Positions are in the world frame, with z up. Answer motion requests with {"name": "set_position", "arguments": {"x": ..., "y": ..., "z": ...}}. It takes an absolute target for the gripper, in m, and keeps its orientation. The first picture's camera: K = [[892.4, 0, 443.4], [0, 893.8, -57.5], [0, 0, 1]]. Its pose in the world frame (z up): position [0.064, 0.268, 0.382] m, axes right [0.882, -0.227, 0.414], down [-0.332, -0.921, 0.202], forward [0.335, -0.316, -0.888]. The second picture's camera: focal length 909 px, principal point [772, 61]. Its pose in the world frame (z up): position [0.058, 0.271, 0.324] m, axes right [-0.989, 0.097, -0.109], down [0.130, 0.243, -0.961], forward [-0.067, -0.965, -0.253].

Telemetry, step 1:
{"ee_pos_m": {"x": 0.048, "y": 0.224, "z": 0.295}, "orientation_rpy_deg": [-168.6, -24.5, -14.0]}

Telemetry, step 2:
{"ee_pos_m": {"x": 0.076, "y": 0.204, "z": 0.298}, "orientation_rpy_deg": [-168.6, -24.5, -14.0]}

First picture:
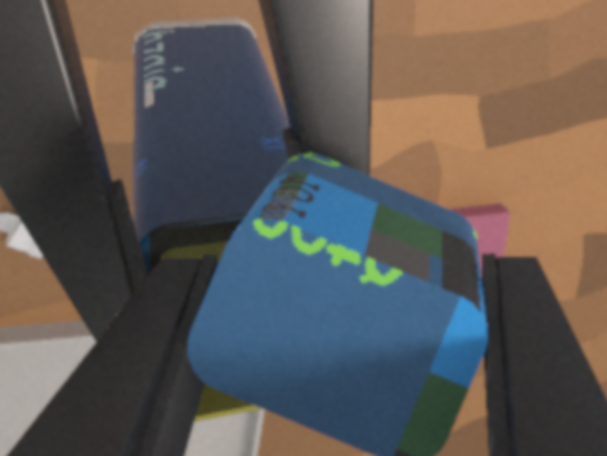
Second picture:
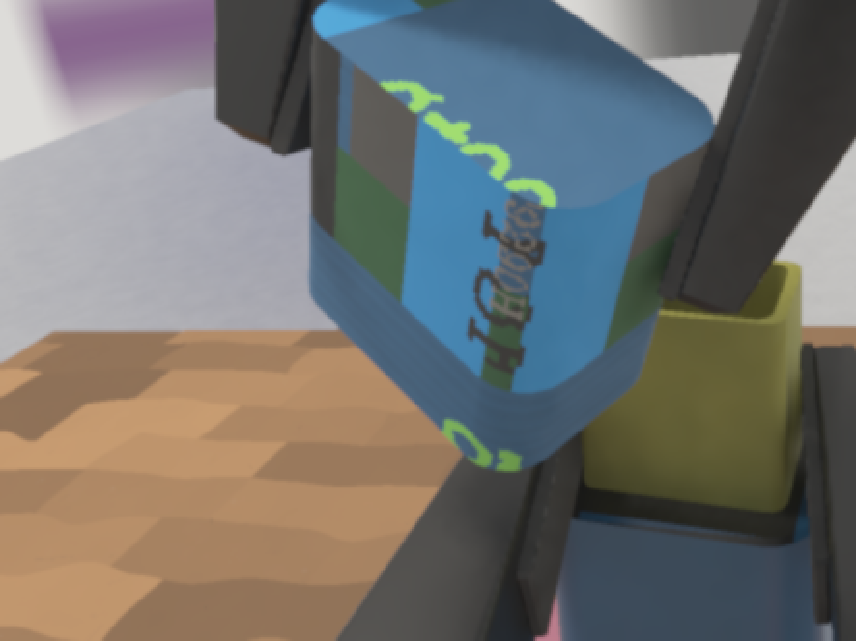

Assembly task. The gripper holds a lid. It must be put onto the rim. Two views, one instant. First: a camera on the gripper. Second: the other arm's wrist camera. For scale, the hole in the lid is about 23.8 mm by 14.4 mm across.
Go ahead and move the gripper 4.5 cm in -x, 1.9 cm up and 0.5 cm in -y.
{"name": "set_position", "arguments": {"x": 0.031, "y": 0.199, "z": 0.317}}
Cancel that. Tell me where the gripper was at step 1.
{"x": 0.048, "y": 0.224, "z": 0.295}
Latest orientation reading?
[-168.6, -24.5, -14.0]
